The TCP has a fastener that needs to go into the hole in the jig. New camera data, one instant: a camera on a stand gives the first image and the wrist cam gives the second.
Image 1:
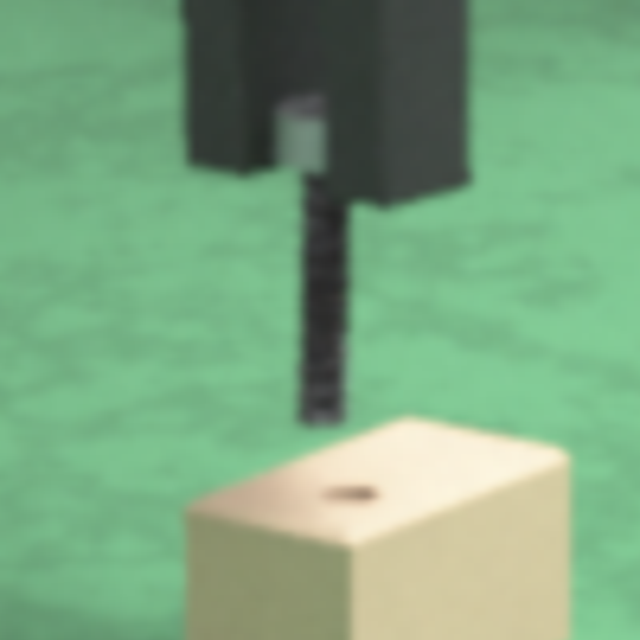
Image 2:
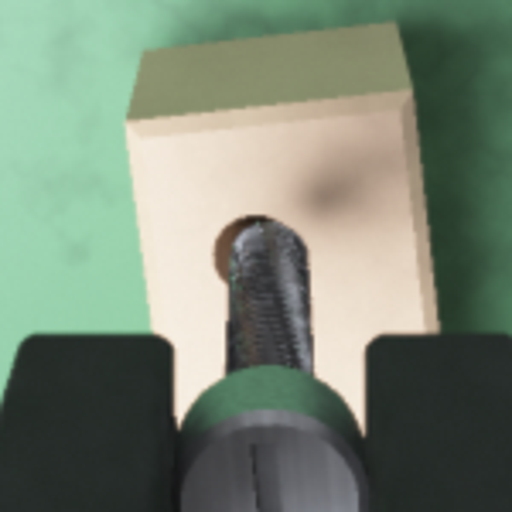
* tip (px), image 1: [321, 422]
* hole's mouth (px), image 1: [350, 494]
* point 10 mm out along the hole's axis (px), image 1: [349, 406]
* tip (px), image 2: [269, 258]
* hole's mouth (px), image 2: [255, 255]
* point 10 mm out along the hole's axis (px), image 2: [254, 305]
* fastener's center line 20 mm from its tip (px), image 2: [269, 384]
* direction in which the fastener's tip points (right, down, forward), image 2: [0.00, -0.21, 0.98]
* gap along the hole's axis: 8.6 mm
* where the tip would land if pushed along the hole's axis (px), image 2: [269, 218]
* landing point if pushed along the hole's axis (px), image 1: [322, 498]
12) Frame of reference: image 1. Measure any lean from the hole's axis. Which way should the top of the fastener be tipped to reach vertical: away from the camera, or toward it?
toward
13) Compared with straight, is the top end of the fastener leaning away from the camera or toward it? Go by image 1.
Away
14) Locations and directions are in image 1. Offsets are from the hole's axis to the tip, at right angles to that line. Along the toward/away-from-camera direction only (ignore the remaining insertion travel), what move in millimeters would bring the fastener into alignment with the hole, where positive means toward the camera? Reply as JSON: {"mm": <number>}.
{"mm": -1.4}
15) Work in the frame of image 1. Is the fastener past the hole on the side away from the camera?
No
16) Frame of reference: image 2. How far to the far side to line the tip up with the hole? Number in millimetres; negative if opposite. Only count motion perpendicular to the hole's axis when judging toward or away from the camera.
3.1
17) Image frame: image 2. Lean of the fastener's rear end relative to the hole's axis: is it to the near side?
no
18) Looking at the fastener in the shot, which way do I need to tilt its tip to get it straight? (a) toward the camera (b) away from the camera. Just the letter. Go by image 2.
b
